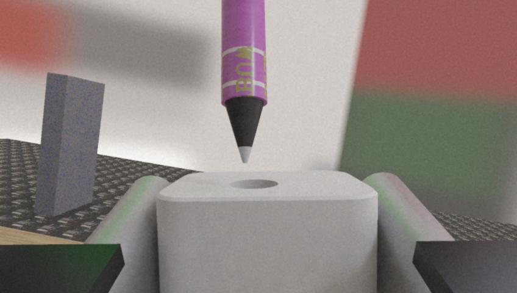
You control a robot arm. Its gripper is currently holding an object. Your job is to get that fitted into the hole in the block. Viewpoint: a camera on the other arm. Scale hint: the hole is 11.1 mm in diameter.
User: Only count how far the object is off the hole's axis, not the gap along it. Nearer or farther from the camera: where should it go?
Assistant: farther
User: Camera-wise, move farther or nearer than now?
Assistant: Farther
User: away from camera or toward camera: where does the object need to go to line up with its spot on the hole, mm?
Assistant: away from camera, 4.4 mm
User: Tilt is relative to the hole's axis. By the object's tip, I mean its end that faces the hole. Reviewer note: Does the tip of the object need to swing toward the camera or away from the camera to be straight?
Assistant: The tip needs to swing 14° away from the camera.
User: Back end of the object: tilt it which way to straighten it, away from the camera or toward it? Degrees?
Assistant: Toward the camera, 14°
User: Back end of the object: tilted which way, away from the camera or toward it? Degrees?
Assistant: Away from the camera, 14°
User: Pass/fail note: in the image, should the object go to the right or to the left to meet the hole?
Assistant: To the right
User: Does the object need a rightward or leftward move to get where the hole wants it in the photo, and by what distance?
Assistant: Rightward, 1.7 mm
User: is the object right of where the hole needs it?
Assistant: no
